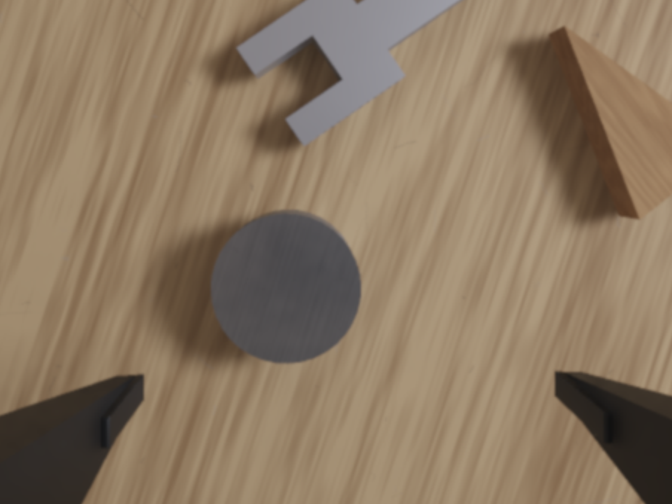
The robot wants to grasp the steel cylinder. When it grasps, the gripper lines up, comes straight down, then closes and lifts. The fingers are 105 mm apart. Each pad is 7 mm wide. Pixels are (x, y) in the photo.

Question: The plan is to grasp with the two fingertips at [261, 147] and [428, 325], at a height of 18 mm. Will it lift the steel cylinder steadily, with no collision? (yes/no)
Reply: no
